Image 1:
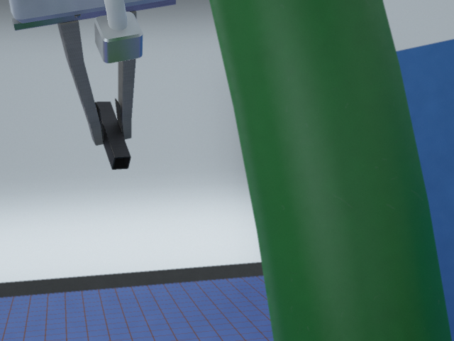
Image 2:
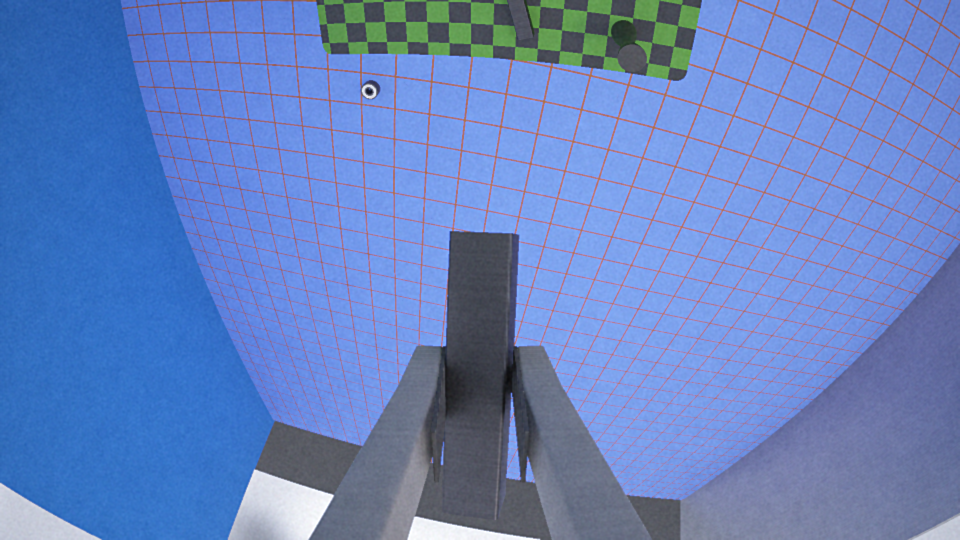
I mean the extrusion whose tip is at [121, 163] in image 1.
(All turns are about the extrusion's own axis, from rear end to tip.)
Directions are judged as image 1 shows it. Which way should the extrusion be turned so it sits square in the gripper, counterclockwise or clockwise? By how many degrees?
Counterclockwise, 11°
